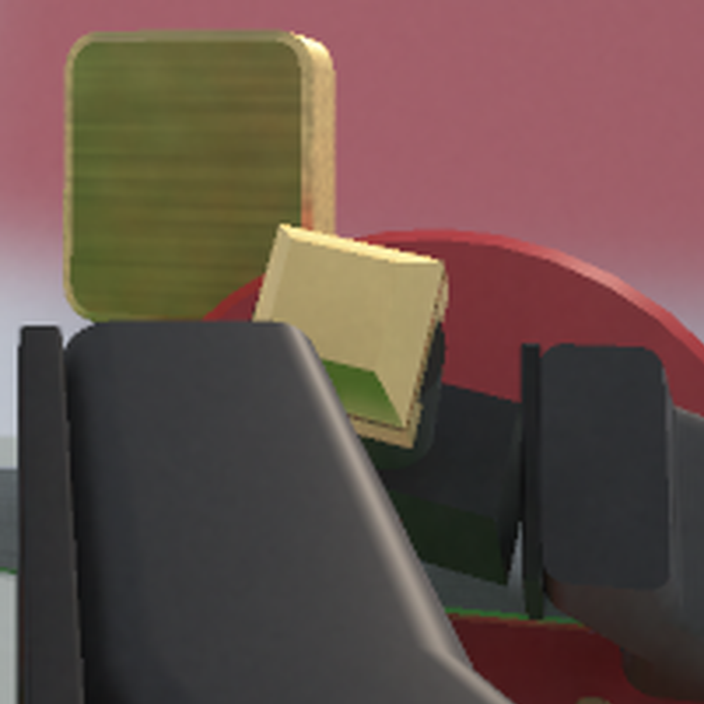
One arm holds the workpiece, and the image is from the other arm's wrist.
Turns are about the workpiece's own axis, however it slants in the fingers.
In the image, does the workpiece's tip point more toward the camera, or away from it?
toward
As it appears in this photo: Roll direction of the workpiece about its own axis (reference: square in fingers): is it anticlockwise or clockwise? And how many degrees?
12° clockwise
